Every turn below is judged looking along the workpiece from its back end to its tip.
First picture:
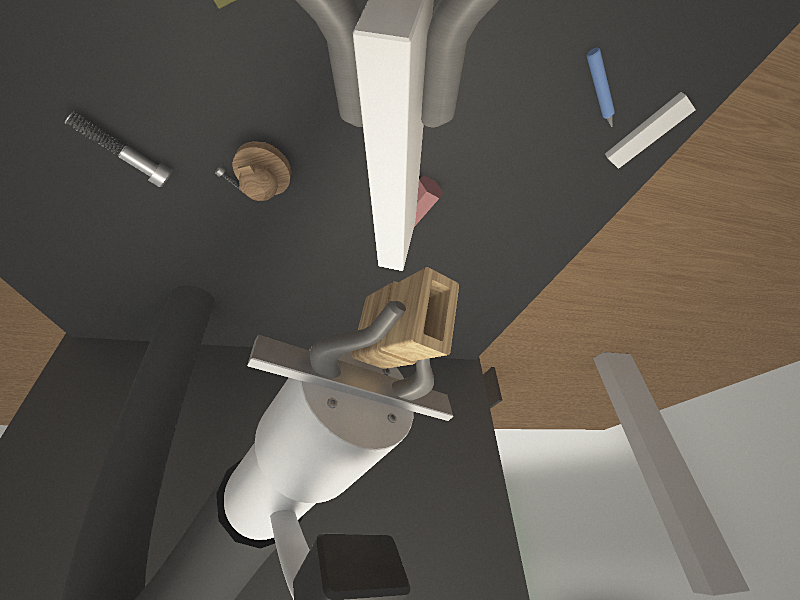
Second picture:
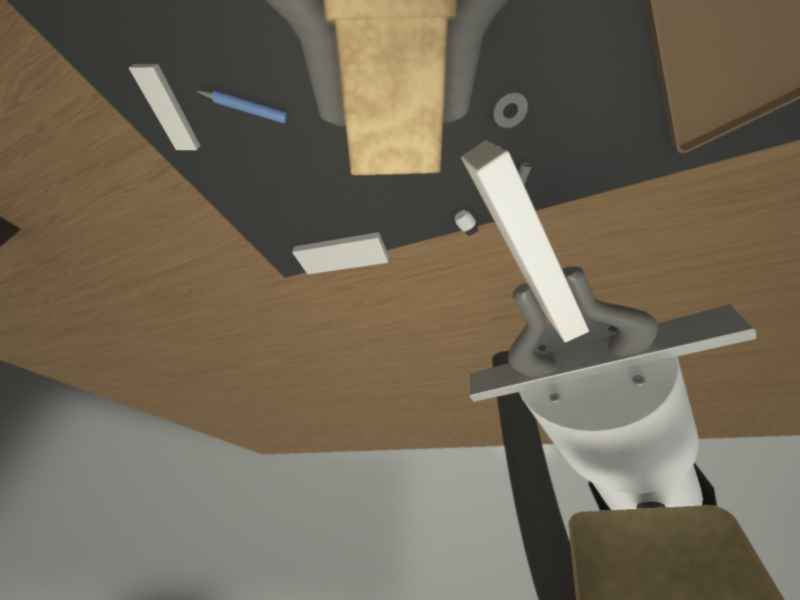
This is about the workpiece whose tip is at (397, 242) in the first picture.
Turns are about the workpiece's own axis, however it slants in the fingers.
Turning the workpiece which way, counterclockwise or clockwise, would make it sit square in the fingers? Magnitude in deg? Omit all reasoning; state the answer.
counterclockwise, 13°

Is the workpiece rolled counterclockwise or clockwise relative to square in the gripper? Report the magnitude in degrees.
clockwise, 13°

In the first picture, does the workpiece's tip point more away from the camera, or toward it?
away
